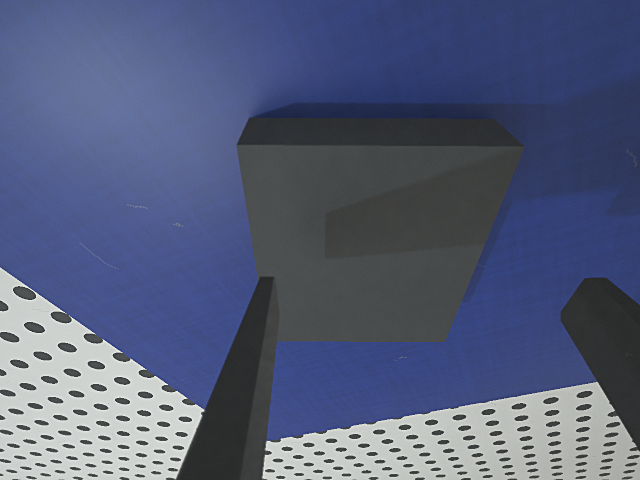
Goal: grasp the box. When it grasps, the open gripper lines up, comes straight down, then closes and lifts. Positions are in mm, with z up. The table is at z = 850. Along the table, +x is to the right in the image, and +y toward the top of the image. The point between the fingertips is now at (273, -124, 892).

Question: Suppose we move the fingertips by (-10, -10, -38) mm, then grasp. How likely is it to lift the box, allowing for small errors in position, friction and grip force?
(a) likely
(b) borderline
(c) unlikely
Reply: b

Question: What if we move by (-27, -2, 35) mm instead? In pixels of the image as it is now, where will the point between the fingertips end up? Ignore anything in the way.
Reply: (333, 427)
